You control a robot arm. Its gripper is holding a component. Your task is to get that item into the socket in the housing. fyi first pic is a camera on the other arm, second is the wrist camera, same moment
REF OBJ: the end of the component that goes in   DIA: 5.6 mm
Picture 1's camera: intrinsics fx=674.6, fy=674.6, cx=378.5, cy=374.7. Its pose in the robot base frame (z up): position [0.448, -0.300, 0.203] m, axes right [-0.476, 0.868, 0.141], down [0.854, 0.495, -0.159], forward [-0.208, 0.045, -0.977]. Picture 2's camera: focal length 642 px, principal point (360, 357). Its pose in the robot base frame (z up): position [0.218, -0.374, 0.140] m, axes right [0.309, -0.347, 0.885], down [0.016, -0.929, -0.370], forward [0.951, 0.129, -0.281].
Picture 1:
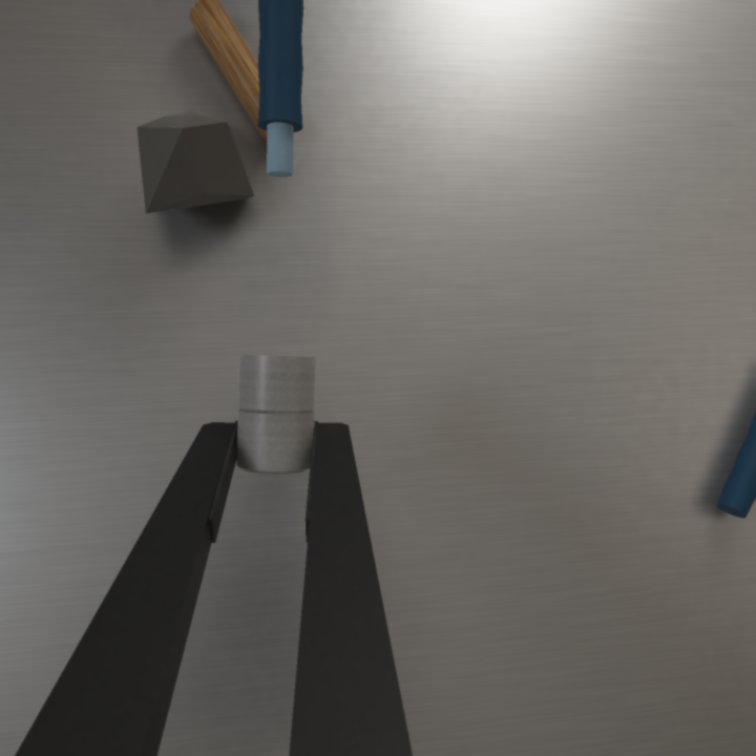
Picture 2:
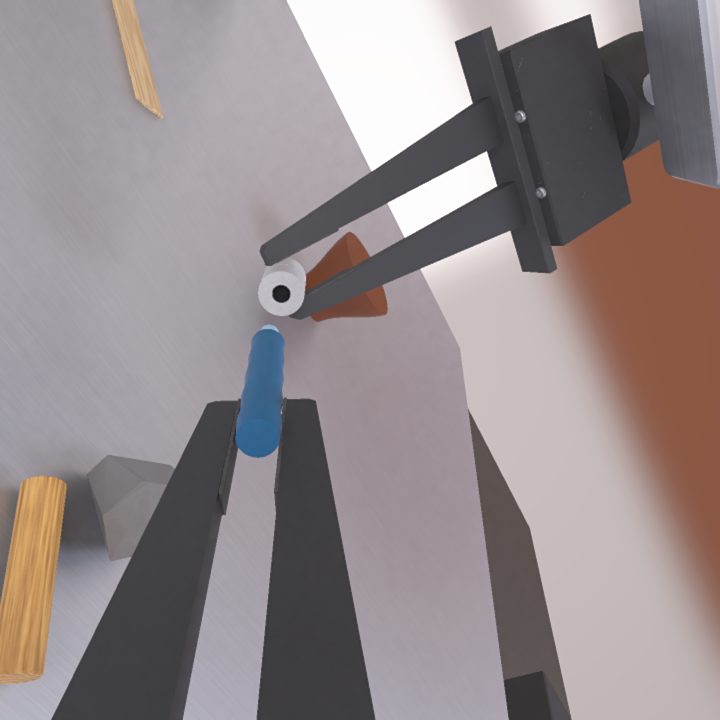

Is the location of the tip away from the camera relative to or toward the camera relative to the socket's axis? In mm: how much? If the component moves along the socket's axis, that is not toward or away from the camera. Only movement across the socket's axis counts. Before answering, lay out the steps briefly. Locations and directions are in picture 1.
Picture 1: tip at (280, 174), socket at (278, 355)
Picture 2: tip at (269, 333), socket at (281, 293)
Let g be the gap along the axis, d the offset away from picture 1's camera, and s the offset to the right in picture 1
s ≈ -0.8 mm
In picture 1 it looks 38.8 mm out along the axis: 1.0 g - 0.01 d = 38.8
In picture 2 it looks -0.8 mm across the axis (right is positive): -0.73 d - 0.68 s = -0.8
Solving: g = 38.8 mm, d = 1.8 mm
Answer: away, 1.8 mm

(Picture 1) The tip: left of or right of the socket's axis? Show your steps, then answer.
Tip at (280, 174), socket at (278, 355)
Gap along the axis ≈ 38.9 mm
Pushed straight in, it lands at (274, 355)
Its miss has a component of 4.0 px left
Scale that way ≈ 4.73 px/mm
Offset = 4.0 / 4.73 = 0.8 mm
Answer: left

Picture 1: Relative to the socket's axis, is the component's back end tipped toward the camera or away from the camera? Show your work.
Tip at (280, 174)
30 mm back along its center line: (280, 30)
If it were straight, that would be at (284, 33)
The difference has a component of 2.4 px toward the camera
At about 2.26 px/mm, that's 2.4 / 2.26 = 1.1 mm
Its back end leans asin(1.1 / 30) = 2° that way, so its tip points away from the camera
Answer: toward
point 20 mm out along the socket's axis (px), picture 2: (277, 310)
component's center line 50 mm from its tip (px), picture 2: (261, 404)
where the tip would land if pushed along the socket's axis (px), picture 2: (278, 298)

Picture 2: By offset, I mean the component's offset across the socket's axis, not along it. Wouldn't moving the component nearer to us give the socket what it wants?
Yes
